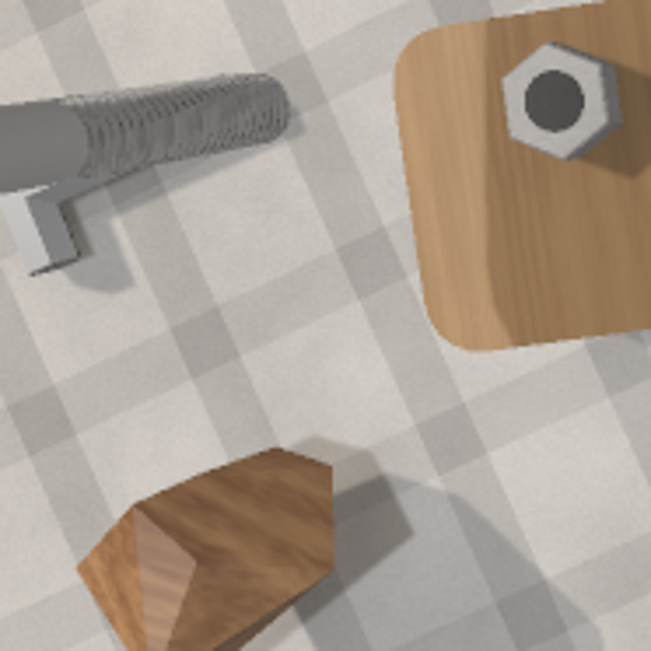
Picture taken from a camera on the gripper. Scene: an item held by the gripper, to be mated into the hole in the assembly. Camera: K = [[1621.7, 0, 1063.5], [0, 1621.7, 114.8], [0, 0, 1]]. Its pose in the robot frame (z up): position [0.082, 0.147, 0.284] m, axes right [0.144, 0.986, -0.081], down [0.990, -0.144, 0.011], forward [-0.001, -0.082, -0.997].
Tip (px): (260, 107)
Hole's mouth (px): (554, 101)
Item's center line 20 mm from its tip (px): (120, 130)
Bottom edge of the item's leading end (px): (263, 142)
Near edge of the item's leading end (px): (292, 107)
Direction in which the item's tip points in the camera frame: [0.19, -0.11, 0.97]
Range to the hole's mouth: 25.4 cm
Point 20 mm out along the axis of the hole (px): (496, 101)
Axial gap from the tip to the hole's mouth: 67 mm
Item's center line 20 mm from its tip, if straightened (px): (141, 109)
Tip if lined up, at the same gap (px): (308, 102)
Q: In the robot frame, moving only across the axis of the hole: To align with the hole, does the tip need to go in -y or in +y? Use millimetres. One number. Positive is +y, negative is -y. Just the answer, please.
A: 5
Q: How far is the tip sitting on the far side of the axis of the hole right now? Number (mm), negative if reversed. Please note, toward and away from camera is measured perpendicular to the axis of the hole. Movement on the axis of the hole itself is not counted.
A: 5
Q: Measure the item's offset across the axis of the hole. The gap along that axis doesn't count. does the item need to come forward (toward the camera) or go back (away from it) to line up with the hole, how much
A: forward, 5 mm
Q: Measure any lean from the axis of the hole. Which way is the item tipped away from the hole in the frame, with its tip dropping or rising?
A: rising
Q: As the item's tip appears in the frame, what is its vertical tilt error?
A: Tip tilted up
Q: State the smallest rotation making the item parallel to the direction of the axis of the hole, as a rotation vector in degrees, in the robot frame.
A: [-7, -5, 0]
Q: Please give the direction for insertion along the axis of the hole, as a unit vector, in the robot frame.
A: [0.00, 0.00, -1.00]
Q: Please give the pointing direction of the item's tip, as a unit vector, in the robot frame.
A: [-0.09, 0.13, -0.99]
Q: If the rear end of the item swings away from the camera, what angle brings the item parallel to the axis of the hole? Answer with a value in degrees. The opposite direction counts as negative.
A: -7
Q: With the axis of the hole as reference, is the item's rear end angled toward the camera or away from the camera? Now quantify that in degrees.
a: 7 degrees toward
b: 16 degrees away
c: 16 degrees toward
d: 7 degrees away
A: d
